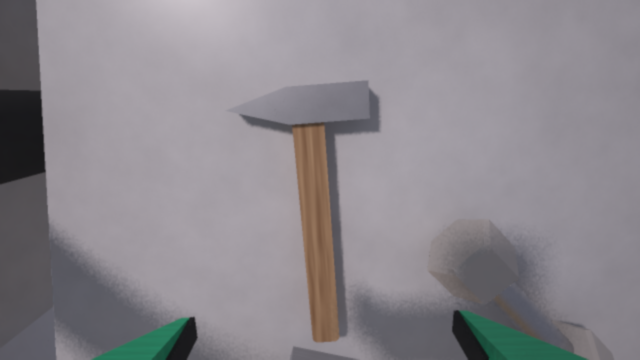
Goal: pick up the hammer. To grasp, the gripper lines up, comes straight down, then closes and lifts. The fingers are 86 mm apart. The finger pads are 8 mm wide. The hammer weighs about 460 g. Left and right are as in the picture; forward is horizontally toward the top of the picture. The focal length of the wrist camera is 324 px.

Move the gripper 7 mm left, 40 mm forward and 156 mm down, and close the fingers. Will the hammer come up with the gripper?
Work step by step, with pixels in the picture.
Open fingertips: (256, 143) and (368, 140)
Their height above the table: 7 mm
Way in: clear.
The fingers overlap it by 12 mm from their tips.
Width at the pads: 23 mm
Once gripped, the pads press on it head-on.
Weight: about 460 g
Center of mass: (312, 120), 17 mm horizontally from the middle of where it's gripped
The pads can hold that.
Answer: Yes

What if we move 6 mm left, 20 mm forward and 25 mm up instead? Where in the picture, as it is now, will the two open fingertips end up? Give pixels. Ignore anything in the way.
(125, 327) and (476, 319)
